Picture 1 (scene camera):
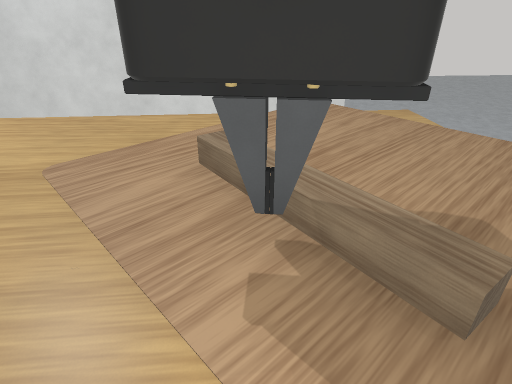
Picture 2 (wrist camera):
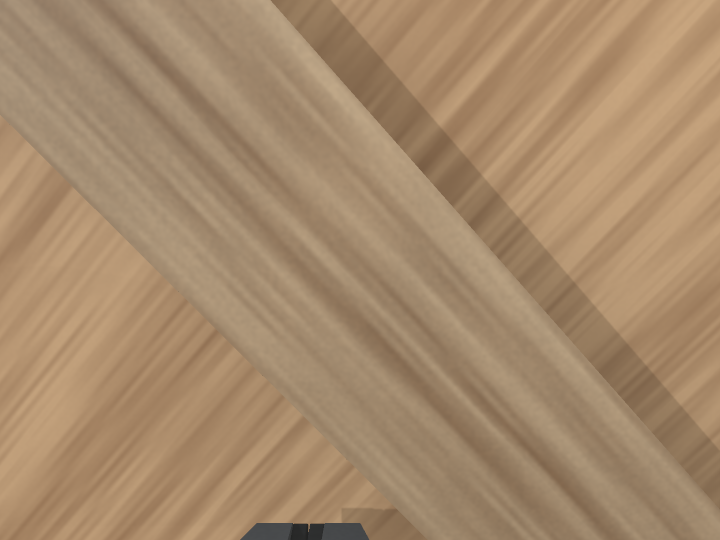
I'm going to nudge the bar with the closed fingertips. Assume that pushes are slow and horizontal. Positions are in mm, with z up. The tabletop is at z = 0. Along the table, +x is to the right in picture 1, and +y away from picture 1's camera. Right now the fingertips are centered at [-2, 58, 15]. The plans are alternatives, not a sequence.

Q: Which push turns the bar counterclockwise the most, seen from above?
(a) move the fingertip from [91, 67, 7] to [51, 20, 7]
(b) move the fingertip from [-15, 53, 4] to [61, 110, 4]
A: (b)

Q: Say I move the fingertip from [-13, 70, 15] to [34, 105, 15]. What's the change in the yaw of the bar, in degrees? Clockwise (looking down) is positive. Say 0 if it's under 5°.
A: 26

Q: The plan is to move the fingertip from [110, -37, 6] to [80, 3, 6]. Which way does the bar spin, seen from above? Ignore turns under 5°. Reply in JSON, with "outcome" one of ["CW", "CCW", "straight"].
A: {"outcome": "straight"}
